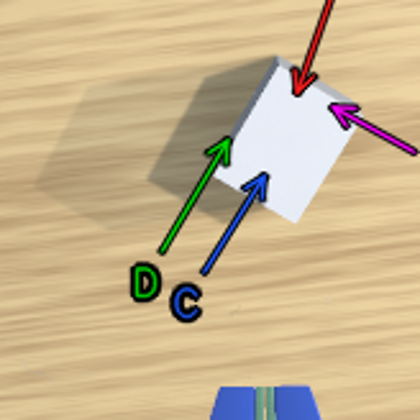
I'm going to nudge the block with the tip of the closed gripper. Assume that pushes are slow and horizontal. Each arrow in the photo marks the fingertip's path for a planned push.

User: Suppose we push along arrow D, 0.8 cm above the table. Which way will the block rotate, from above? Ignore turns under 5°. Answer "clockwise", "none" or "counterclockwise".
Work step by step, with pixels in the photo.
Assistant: The push goes from [161, 251] to [227, 140].
In the photo, it goes mostly up.
The center of mass is at [286, 136]. Projected to the push's height, it's at [285, 131].
The push's line passes left of the center of mass.
Pushing up, left of the center of mass, turns it clockwise.
Answer: clockwise
